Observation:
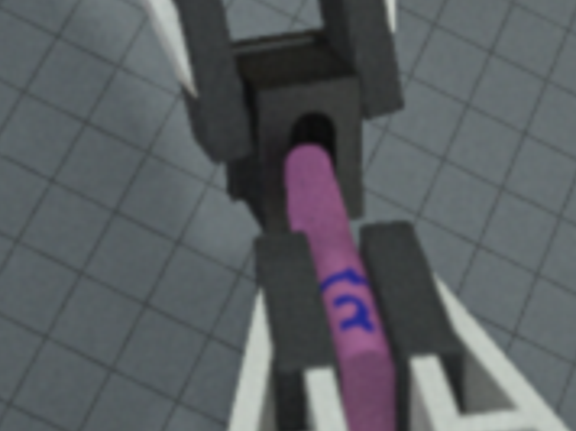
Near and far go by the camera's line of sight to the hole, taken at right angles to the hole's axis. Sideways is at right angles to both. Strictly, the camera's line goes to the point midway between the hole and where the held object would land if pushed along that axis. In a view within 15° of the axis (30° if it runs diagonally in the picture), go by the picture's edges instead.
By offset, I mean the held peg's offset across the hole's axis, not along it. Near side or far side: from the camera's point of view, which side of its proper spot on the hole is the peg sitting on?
Far side
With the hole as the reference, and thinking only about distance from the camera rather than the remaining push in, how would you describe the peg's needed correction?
Closer to the camera
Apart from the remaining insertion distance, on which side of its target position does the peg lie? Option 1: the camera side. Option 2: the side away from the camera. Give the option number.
2
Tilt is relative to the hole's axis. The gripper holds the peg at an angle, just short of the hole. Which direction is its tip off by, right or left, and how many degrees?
Right, 10 degrees
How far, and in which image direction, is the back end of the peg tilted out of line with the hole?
10° to the left
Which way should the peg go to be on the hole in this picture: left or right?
right
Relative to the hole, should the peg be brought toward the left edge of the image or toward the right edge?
It should be brought toward the right edge.
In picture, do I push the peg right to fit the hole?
Yes
